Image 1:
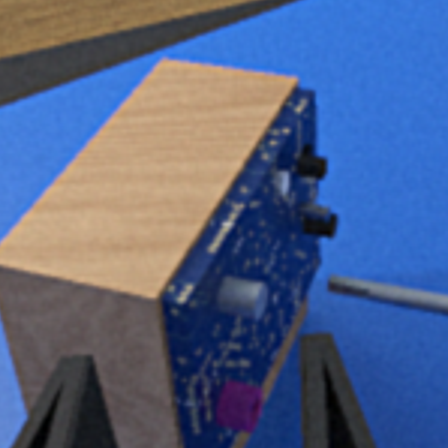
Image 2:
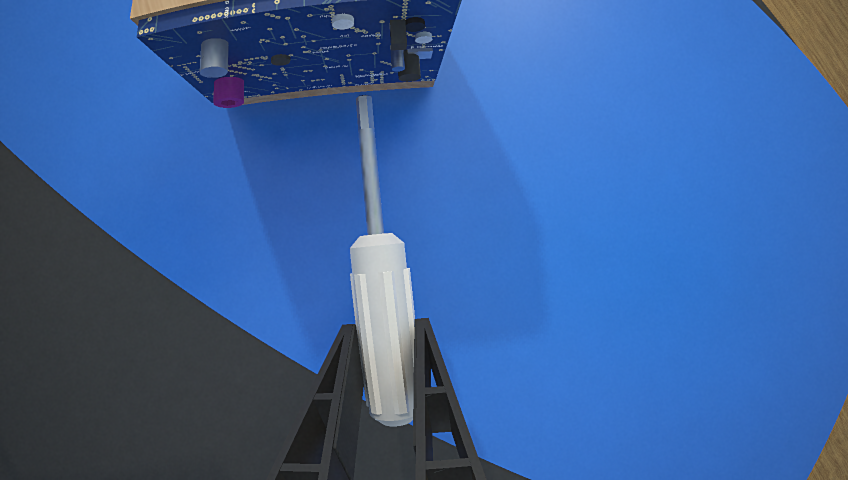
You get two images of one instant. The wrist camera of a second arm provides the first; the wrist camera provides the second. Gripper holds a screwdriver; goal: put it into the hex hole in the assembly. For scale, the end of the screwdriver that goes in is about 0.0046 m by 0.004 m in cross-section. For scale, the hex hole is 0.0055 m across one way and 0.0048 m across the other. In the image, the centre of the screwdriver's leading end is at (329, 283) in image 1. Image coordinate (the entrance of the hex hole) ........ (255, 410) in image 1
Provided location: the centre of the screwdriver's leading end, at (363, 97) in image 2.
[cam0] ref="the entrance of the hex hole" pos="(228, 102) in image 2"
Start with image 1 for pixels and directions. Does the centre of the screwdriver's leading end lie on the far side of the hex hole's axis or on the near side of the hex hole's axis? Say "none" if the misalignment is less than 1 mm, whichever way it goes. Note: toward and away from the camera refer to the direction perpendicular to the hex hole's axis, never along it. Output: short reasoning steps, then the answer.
Image 1: leading end at (329, 283), hex hole at (255, 410)
Image 2: leading end at (363, 97), hex hole at (228, 102)
Let g be the gap along the axis, d the offset away from image 1's camera, and s the offset downward in image 1
s ≈ -30.1 mm
In image 1 it looks 9.9 mm out along the axis: 0.96 g + 0.27 d + 0.02 s = 9.9
In image 2 it looks 38.0 mm across the axis (right is positive): 0.88 d - 0.47 s = 38.0
Solving: g = 3.3 mm, d = 27.1 mm
Final answer: far side
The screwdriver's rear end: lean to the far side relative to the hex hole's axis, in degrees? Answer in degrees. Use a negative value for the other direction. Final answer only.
1
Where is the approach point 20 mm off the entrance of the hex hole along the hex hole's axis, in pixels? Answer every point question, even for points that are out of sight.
(349, 433)
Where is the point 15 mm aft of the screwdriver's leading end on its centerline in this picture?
(392, 295)
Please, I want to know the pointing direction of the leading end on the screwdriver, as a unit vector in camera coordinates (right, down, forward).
[-0.95, -0.15, 0.28]
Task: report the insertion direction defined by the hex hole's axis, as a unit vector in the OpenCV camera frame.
[-0.94, -0.16, 0.29]
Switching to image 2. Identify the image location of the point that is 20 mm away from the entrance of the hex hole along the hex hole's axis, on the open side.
(229, 168)
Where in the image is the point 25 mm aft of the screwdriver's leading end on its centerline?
(370, 182)
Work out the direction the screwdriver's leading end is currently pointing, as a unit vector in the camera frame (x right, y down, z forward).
[-0.10, -0.99, 0.01]
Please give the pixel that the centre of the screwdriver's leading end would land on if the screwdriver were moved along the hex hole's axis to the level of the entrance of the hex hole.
(363, 86)
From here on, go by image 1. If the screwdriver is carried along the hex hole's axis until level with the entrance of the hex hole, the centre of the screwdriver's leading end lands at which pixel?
(315, 280)
